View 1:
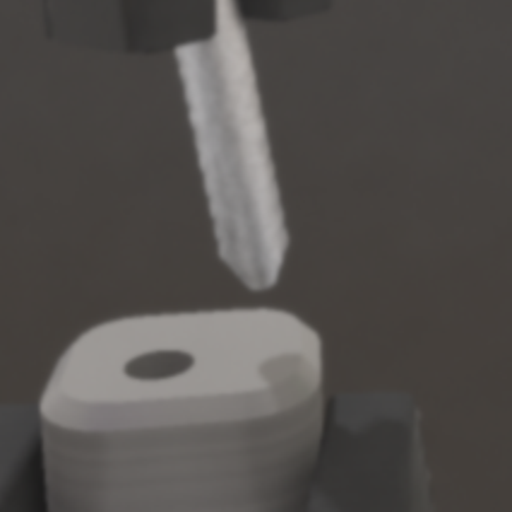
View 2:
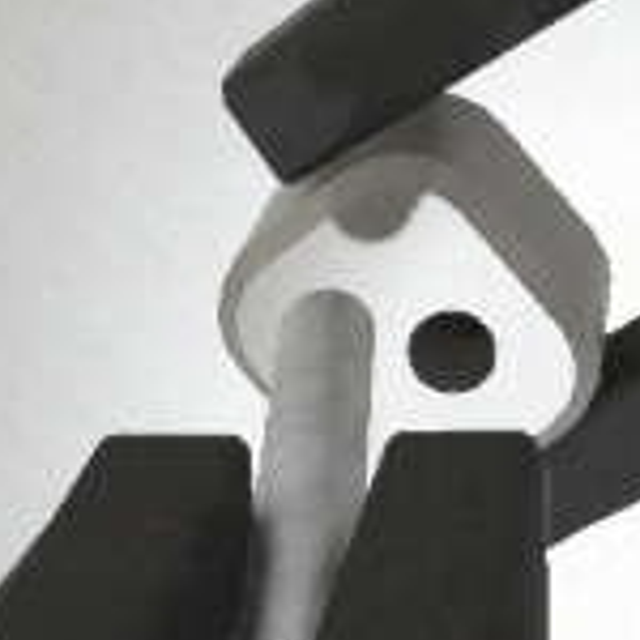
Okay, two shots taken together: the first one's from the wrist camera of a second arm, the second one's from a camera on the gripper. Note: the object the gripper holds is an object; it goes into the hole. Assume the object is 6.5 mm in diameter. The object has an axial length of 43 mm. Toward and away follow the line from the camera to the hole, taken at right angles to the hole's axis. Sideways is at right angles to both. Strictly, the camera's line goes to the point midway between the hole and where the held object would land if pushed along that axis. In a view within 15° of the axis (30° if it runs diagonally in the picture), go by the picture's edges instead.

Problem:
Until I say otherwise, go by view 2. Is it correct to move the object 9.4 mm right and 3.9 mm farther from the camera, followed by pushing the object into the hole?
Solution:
Not yet. Swing the object's rear end 9° left, pivoting on its tip. Then make that move, and push it straight in.

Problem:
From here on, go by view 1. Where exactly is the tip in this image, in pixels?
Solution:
(262, 284)

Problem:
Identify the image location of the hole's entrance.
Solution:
(159, 364)

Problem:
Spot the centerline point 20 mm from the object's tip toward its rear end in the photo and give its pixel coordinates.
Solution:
(221, 90)

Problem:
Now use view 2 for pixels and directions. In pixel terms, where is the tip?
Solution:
(330, 303)

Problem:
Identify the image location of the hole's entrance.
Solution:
(452, 352)

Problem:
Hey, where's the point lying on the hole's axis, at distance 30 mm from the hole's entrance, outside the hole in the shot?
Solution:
(384, 571)

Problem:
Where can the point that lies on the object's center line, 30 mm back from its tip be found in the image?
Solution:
(303, 562)

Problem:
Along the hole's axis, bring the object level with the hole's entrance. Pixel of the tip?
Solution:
(348, 264)

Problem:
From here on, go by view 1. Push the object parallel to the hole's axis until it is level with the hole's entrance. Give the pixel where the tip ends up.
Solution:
(264, 350)

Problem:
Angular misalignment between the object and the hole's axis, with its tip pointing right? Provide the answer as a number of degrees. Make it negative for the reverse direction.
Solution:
9
